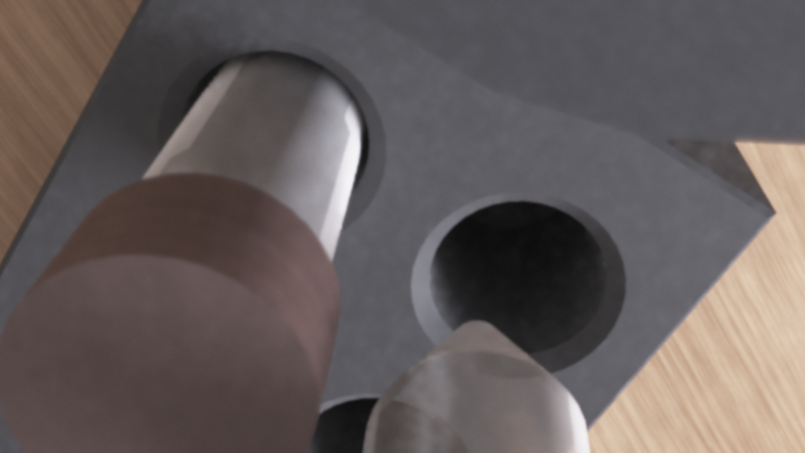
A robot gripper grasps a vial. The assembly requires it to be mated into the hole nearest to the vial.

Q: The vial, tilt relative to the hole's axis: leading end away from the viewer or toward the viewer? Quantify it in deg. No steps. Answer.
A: Away, 2°
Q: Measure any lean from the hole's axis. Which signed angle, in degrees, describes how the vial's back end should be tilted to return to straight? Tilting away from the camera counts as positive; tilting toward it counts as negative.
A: +2°
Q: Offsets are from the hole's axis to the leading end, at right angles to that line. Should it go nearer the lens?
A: No
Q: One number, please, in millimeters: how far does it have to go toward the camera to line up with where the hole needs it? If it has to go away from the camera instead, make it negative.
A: -4 mm
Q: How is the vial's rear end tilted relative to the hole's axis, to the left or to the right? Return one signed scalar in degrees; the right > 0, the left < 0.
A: 0
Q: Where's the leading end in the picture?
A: (476, 341)
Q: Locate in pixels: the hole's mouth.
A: (518, 289)
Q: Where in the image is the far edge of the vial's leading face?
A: (477, 361)
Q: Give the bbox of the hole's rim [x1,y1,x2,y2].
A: [429, 208, 608, 364]
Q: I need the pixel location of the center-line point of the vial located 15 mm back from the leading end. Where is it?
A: (476, 435)
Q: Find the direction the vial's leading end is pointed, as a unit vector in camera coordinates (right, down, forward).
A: [0.00, -0.37, 0.93]
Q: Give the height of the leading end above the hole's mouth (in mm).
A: 17 mm
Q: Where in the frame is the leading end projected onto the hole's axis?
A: (524, 375)
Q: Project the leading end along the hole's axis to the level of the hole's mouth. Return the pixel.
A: (476, 258)
